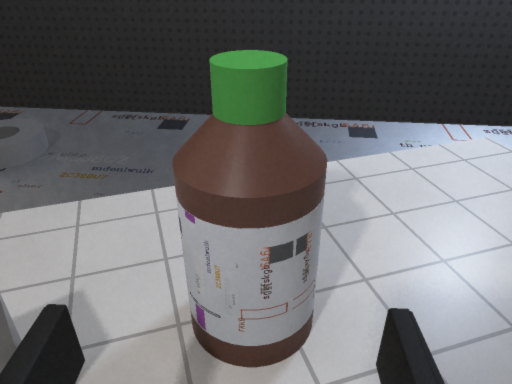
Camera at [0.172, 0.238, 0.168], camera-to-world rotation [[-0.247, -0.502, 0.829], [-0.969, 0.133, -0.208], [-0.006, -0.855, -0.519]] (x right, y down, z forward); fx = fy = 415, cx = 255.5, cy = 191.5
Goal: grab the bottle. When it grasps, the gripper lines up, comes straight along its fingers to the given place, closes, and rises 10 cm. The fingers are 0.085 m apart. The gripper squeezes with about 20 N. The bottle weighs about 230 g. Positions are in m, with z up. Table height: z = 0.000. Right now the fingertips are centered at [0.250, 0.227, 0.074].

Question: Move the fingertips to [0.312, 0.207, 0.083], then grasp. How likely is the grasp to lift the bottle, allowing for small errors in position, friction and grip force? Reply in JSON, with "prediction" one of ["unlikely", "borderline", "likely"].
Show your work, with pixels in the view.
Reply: Open fingertips: [141, 186] and [352, 187]
Their height above the table: 0.083 m
Way in: clear.
The fingers overlap it by 0.023 m from their tips.
Width at the pads: 0.059 m
Once gripped, the pads press on it about 20° from head-on.
Weight: about 230 g
Center of mass: [251, 231]
The pads can hold that.
Answer: {"prediction": "likely"}
